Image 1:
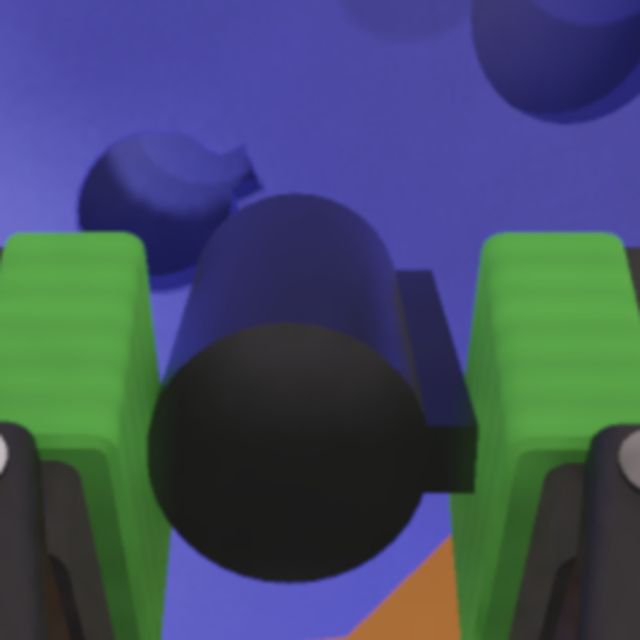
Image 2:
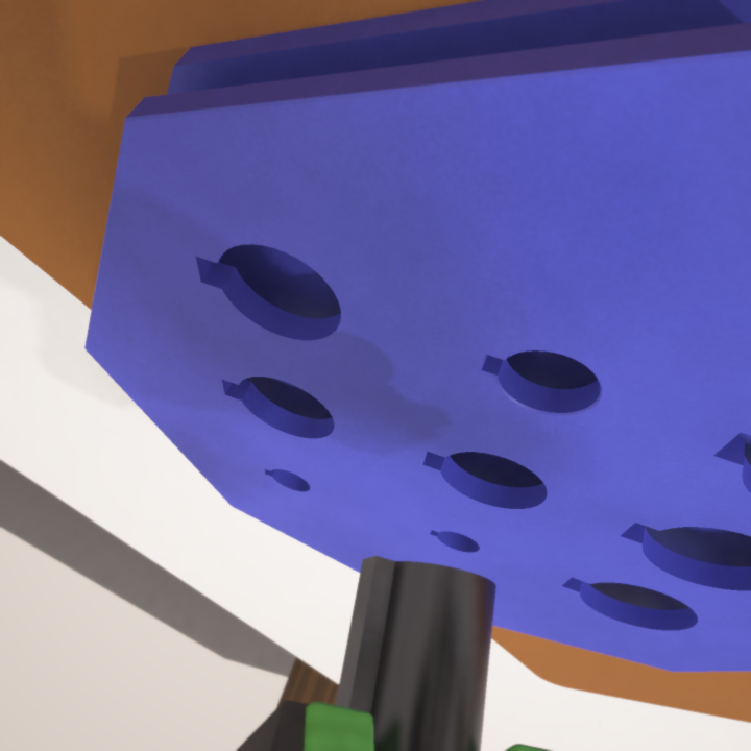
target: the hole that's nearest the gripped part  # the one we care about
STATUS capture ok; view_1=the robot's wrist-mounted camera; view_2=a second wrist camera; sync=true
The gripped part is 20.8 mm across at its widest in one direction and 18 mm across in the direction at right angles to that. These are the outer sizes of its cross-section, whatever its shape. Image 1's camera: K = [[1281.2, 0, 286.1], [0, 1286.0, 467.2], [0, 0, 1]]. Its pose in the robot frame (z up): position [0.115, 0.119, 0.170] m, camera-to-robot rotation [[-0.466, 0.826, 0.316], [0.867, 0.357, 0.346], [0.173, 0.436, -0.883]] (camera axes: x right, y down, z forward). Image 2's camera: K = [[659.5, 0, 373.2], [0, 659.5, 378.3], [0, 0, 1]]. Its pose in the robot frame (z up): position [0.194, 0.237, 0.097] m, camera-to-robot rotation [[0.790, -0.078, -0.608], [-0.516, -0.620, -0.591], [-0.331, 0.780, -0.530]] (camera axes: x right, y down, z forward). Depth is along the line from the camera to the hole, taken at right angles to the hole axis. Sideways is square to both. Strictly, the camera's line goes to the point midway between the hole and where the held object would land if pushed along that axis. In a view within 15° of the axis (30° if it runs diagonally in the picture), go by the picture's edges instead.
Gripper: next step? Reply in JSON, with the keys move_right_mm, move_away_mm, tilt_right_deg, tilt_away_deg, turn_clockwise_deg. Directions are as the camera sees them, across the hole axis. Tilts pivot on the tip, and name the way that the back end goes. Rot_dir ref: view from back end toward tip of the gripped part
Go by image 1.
{"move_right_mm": -9.3, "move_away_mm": 0.1, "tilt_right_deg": 10, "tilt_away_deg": 6, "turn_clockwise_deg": -24}
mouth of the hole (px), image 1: (159, 214)
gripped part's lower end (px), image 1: (295, 295)
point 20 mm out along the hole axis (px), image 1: (176, 265)
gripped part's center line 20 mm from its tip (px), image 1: (291, 375)
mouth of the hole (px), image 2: (547, 384)
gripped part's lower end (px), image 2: (437, 577)
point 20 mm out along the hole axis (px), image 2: (524, 477)
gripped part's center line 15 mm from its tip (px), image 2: (423, 683)
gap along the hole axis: 41.6 mm
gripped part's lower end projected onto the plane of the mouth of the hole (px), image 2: (499, 368)
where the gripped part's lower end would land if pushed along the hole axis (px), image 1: (231, 181)
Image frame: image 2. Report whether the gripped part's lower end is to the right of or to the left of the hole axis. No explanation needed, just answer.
left
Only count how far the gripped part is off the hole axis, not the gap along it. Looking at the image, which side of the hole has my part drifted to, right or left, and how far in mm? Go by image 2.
Left, 9.2 mm
